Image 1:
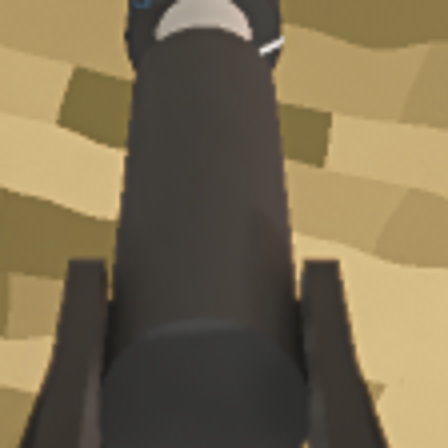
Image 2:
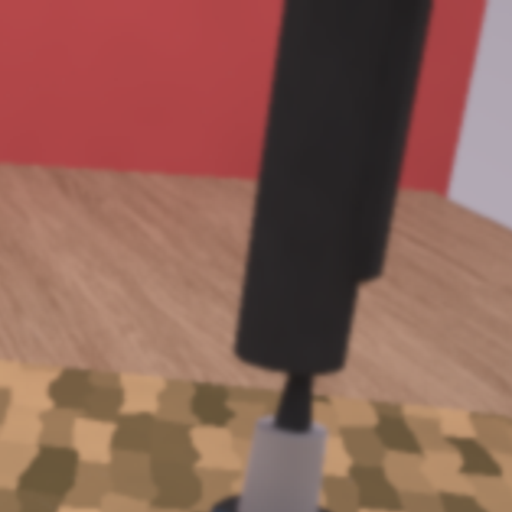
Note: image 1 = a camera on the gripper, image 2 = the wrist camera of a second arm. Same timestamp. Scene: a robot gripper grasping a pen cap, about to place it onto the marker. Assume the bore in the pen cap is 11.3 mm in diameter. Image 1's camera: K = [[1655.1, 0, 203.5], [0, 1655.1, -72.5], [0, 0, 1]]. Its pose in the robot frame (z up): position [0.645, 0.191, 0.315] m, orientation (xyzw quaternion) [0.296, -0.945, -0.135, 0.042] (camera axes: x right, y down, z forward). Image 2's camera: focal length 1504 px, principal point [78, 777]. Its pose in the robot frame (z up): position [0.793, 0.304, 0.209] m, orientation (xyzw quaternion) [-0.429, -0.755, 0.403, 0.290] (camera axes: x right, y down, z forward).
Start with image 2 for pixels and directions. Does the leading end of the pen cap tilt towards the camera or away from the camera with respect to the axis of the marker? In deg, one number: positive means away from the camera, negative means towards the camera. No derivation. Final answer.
0

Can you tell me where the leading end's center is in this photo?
[288, 360]

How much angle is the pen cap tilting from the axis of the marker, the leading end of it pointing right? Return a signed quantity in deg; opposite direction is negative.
0

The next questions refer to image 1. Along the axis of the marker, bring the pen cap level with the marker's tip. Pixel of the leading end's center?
[203, 89]

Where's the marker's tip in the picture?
[203, 107]

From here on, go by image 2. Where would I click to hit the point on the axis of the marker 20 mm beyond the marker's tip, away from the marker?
[329, 201]

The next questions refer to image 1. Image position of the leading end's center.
[203, 91]

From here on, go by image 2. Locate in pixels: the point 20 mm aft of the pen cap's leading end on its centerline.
[315, 195]

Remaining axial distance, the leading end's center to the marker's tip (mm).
0.6 mm

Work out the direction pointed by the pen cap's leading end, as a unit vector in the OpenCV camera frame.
[-0.09, 0.86, 0.51]

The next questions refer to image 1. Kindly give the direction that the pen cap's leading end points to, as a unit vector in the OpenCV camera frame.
[0.00, -0.28, 0.96]

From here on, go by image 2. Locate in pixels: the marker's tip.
[302, 365]

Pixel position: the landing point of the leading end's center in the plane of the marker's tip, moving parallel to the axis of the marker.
[287, 364]

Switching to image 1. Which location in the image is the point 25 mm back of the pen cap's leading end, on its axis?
[203, 201]

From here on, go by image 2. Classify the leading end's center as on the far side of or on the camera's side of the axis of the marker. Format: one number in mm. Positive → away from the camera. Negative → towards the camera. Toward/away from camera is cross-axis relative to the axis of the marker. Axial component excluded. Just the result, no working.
-0.5

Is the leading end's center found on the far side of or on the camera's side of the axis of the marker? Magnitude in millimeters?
0.5 mm to the camera's side
